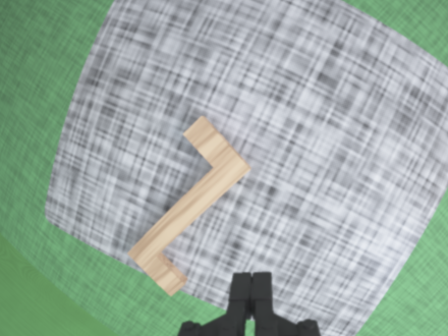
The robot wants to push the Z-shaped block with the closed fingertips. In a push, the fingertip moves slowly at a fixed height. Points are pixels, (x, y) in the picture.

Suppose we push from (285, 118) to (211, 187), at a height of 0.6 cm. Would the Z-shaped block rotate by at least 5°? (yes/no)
no
